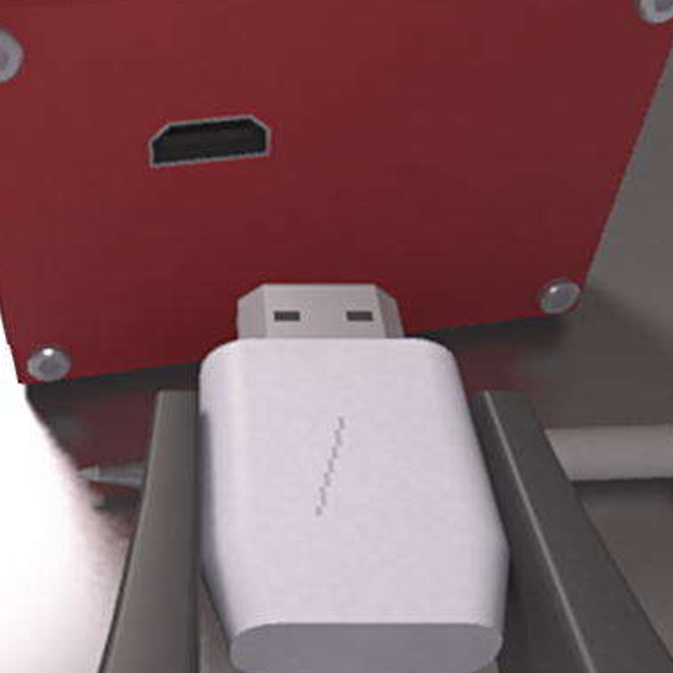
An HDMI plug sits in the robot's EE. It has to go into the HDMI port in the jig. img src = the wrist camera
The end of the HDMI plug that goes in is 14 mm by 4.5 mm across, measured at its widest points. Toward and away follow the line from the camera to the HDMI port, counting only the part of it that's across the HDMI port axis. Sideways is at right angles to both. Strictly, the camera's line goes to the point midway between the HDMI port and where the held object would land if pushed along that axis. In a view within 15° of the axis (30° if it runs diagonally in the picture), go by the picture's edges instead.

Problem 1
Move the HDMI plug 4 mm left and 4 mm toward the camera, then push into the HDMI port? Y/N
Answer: No. That move goes the wrong way. Swing the HDMI plug's rear end 10.4 degrees right, pivoting on its tip. Shift the HDMI plug 4 mm left and 4 mm away from the camera. Then slide it straight in.
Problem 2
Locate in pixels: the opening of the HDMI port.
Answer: [210, 140]
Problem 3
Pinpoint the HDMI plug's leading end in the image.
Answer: [316, 302]
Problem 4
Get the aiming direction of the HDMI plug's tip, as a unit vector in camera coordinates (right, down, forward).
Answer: [0.00, -0.71, 0.71]
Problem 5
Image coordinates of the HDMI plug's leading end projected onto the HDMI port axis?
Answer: [289, 349]
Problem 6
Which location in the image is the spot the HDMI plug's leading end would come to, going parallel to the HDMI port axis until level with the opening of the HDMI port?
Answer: [227, 98]
